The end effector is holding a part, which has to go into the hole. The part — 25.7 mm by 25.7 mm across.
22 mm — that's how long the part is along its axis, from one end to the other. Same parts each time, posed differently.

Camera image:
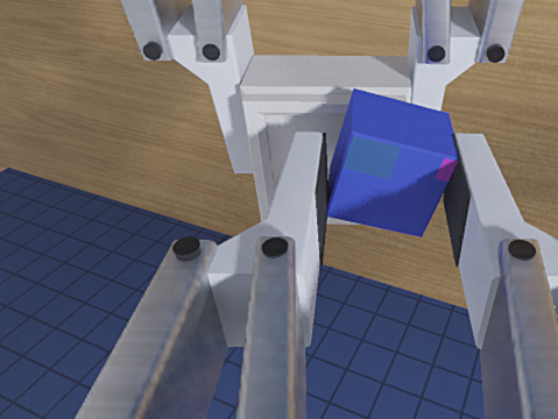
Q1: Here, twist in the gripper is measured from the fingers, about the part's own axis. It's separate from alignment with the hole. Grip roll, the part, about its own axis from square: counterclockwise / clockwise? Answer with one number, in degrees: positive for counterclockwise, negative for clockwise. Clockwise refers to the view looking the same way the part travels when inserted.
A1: -16
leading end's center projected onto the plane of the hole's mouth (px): [386, 139]
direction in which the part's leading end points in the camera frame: [0.01, -0.61, 0.79]

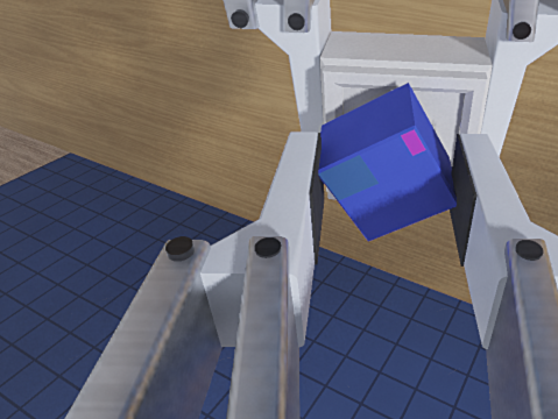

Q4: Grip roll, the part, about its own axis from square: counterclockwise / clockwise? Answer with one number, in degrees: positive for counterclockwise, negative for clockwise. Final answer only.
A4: +30
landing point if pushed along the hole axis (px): [387, 131]
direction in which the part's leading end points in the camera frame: [0.01, -0.61, 0.79]

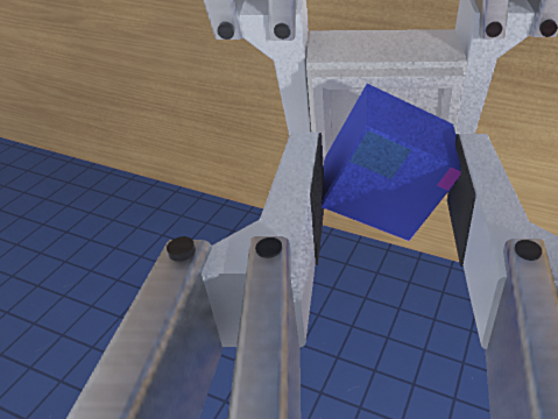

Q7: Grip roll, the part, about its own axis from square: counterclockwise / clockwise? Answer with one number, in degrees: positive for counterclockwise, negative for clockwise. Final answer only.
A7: -27
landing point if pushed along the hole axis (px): [384, 113]
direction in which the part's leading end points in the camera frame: [0.01, -0.61, 0.79]

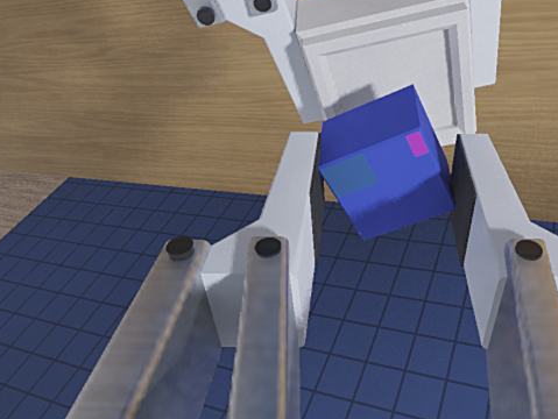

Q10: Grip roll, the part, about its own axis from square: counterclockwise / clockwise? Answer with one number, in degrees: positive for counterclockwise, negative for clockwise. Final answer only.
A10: +26
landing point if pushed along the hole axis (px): [382, 114]
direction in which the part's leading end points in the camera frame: [0.01, -0.61, 0.79]

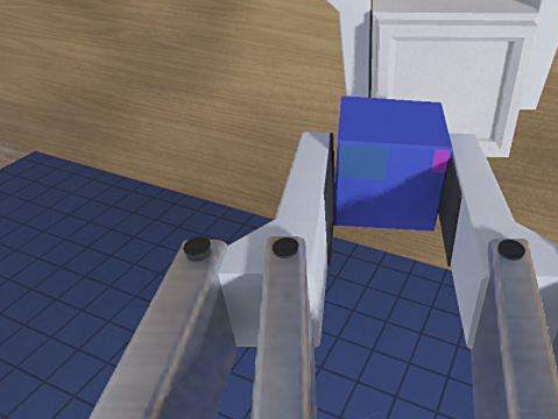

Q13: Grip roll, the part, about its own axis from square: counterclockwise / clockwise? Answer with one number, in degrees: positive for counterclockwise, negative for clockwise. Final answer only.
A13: -4
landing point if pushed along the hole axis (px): [384, 109]
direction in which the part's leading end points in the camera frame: [0.01, -0.61, 0.79]

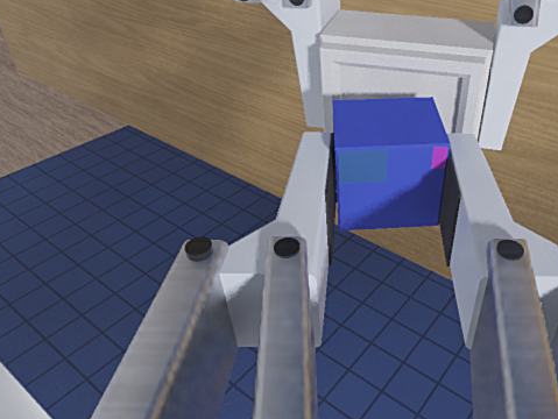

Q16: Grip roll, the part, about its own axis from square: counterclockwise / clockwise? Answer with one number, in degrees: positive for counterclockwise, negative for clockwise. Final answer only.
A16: 0
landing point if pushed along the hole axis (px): [386, 126]
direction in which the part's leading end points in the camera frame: [-0.07, -0.63, 0.77]
